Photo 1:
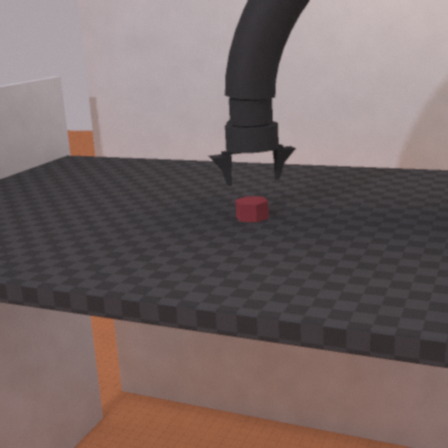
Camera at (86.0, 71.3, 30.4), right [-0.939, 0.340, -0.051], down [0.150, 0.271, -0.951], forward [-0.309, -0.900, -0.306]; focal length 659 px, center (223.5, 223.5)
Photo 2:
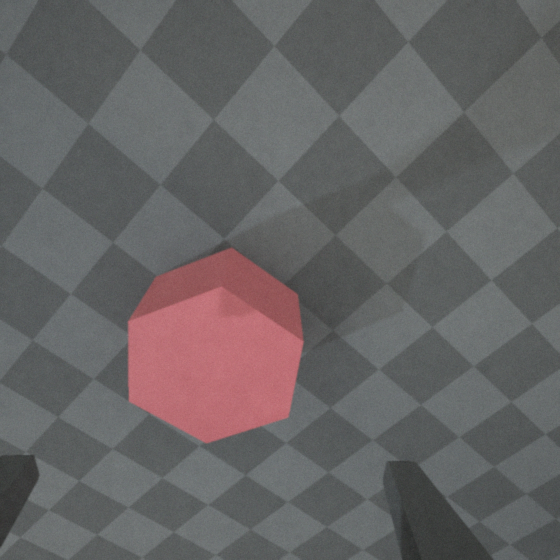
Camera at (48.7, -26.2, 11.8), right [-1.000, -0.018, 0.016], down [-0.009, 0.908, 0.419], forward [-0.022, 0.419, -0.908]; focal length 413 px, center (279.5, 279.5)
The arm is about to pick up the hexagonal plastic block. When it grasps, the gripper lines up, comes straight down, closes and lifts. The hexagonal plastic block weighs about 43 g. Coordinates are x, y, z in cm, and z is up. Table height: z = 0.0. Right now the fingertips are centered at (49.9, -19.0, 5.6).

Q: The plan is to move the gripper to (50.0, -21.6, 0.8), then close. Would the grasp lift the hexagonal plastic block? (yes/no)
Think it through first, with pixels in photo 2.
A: Open fingertips: (98, 258) and (349, 266)
Their height above the table: 0.8 cm
Way in: clear.
The fingers overlap it by 1.9 cm from their tips.
They meet a corner or a slope.
That's too steep for friction to hold.
Answer: no
